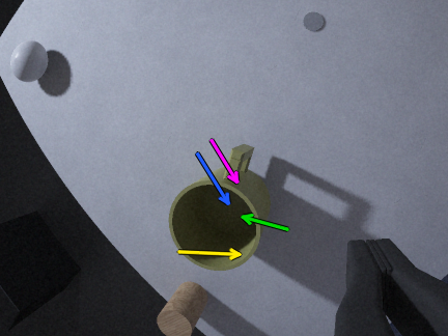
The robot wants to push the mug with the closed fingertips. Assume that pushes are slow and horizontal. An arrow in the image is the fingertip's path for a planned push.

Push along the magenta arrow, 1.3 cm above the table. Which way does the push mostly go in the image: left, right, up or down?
down

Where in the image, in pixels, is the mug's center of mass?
(228, 206)

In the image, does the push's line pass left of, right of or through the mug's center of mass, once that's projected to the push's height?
Right of it

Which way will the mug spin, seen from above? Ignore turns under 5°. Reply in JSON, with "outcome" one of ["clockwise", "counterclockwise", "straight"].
{"outcome": "clockwise"}
